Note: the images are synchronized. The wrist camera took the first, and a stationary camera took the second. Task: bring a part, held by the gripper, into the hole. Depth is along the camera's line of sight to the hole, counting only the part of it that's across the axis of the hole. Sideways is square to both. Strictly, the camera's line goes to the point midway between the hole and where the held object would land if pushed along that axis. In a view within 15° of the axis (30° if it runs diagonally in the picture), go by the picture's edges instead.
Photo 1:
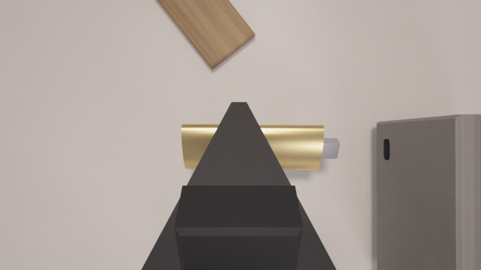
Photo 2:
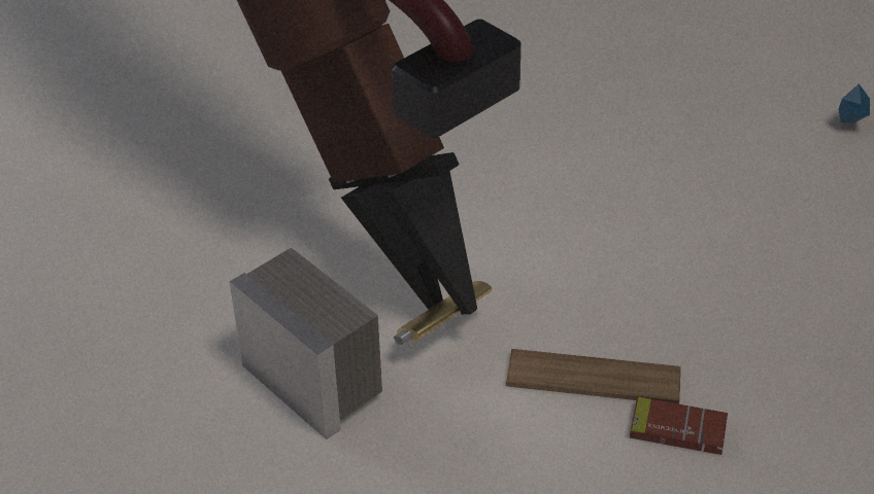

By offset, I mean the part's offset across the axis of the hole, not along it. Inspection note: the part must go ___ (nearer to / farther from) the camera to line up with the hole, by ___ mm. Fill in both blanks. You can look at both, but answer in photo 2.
Farther from, 2.4 mm

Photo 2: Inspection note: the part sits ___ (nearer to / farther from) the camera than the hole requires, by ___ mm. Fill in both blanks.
Nearer to, 2.4 mm

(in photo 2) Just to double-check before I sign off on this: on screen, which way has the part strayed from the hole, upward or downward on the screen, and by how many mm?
Upward, 1.2 mm

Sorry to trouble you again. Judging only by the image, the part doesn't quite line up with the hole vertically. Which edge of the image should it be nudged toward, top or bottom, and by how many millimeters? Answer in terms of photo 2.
Bottom, 1.2 mm

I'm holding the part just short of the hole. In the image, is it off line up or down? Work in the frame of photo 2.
up
